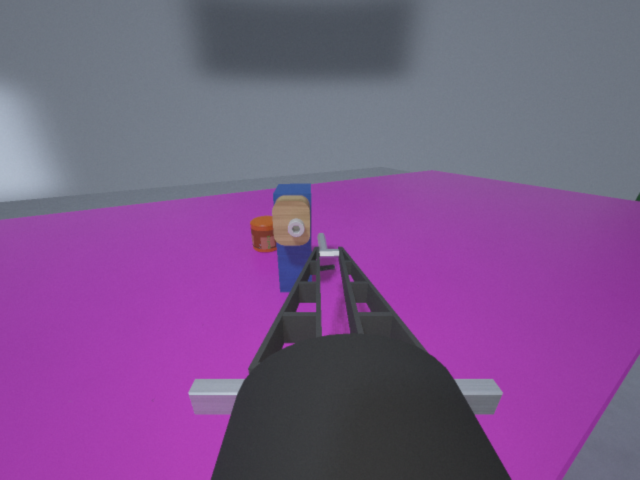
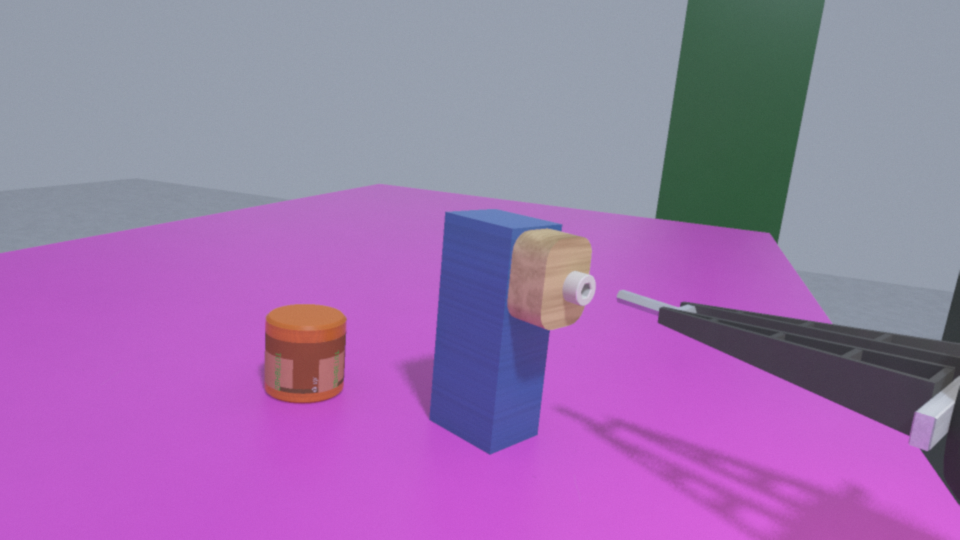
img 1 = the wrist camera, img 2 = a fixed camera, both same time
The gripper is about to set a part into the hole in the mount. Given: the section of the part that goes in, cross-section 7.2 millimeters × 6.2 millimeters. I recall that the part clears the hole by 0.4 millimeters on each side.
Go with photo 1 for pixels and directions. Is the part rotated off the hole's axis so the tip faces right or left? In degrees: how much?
2° left

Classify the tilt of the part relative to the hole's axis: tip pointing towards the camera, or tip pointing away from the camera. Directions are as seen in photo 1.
towards

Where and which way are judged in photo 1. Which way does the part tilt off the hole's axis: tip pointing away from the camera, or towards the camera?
towards

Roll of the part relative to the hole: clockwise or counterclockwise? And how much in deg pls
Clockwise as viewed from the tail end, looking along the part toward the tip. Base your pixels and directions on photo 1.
0°

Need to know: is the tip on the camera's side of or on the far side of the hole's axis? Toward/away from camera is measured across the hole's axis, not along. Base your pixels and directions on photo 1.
far side

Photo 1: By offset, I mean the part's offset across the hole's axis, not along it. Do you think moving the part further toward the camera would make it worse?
No
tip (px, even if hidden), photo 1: (321, 235)
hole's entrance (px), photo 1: (296, 229)
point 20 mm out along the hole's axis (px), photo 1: (294, 238)
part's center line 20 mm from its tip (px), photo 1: (322, 245)
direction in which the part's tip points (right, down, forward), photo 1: [-0.05, -0.43, 0.90]
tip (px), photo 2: (619, 295)
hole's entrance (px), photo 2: (586, 290)
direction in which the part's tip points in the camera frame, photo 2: [-0.72, -0.26, 0.65]
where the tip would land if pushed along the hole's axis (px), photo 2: (612, 293)
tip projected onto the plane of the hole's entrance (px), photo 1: (320, 233)

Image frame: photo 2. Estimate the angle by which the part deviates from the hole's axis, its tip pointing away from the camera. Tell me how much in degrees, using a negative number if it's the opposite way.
-2
